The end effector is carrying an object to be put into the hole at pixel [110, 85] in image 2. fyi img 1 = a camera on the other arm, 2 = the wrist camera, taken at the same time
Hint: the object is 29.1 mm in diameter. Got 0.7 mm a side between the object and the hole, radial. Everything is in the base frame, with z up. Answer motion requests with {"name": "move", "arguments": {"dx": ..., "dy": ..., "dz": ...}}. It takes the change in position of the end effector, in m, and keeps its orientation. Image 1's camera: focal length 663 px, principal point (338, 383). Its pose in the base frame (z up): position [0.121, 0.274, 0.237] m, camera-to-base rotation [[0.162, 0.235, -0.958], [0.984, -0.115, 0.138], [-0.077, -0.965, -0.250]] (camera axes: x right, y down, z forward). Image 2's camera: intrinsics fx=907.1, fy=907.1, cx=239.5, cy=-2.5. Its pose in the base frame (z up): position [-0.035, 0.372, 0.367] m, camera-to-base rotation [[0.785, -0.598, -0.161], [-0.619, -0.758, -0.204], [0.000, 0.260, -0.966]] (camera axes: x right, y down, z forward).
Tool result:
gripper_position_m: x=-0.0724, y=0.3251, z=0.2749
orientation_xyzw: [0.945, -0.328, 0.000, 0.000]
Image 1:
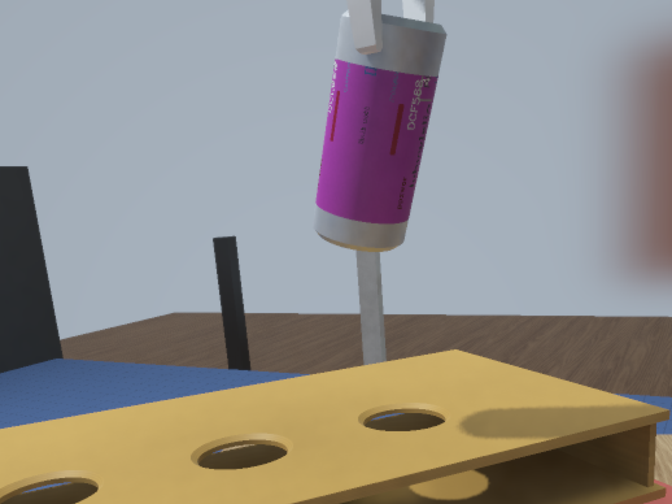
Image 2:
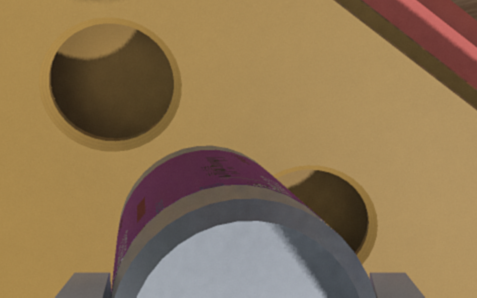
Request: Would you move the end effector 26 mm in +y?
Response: {"name": "move", "arguments": {"dx": 0.0000, "dy": 0.0260, "dz": 0.0000}}
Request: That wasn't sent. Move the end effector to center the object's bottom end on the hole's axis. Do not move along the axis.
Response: {"name": "move", "arguments": {"dx": -0.0191, "dy": 0.0165, "dz": 0.0000}}
